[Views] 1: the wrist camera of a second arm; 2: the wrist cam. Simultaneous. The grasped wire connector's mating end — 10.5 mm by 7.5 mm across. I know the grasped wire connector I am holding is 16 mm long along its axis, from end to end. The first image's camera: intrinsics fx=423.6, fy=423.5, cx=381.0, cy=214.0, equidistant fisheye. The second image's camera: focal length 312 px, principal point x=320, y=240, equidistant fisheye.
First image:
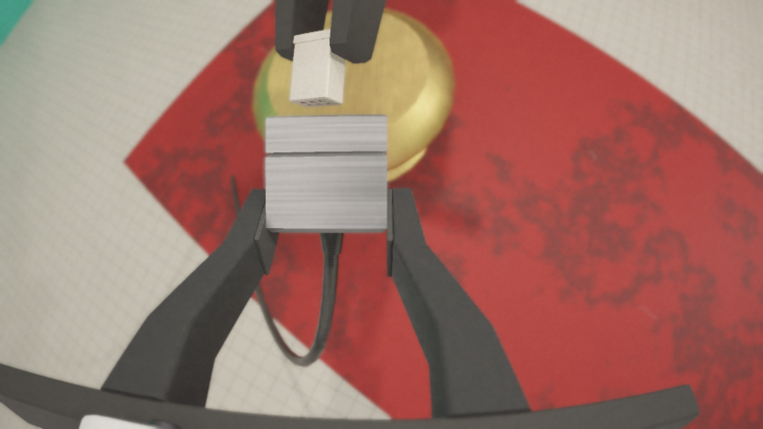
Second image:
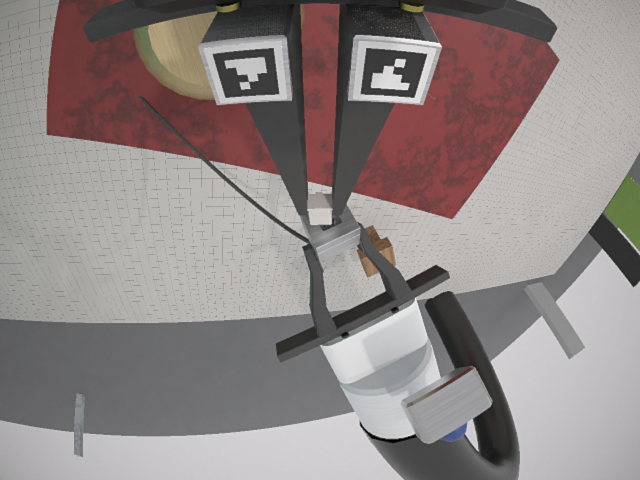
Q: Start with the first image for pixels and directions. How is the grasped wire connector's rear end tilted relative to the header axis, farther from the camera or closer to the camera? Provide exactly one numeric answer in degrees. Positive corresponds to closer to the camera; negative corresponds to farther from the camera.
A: -2

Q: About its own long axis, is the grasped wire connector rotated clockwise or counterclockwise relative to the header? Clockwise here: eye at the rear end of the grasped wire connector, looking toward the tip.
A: clockwise

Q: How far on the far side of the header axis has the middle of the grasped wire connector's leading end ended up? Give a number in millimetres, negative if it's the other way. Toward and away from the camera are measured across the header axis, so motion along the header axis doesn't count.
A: +1.5

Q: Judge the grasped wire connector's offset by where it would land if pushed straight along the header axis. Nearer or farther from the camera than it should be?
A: farther

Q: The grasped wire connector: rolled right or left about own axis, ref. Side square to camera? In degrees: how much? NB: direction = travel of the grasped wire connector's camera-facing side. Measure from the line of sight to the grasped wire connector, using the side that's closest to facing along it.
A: 34 degrees left

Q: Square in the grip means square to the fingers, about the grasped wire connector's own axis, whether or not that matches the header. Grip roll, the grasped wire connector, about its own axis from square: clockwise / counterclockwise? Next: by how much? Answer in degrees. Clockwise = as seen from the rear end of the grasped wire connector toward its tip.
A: 0 degrees

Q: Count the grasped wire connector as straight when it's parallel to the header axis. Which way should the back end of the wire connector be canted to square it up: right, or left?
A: It should be canted left.

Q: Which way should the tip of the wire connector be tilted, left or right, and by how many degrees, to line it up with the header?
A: Right, 3 degrees

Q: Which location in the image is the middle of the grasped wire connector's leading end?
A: x=315, y=103

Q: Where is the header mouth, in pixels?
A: x=331, y=122

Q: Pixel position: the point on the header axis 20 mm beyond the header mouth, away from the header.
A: x=333, y=39

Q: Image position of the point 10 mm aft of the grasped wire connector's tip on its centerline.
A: x=319, y=62

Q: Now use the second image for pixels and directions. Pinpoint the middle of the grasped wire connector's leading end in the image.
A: x=320, y=218

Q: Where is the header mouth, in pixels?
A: x=329, y=220

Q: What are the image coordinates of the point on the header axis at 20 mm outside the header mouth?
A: x=326, y=202

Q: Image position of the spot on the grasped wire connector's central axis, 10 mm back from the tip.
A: x=319, y=208

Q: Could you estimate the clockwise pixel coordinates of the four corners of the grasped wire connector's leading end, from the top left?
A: x=310, y=212, x=331, y=211, x=331, y=224, x=310, y=225

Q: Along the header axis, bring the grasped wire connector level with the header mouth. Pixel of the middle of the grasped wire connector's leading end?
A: x=321, y=222

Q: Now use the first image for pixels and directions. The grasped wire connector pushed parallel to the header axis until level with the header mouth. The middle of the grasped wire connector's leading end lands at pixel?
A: x=315, y=123

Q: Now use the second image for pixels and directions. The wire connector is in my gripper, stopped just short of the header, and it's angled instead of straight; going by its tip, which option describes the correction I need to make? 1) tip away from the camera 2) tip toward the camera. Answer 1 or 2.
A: 1

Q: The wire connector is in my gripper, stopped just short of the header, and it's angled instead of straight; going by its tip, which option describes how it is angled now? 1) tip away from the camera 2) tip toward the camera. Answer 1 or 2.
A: 2
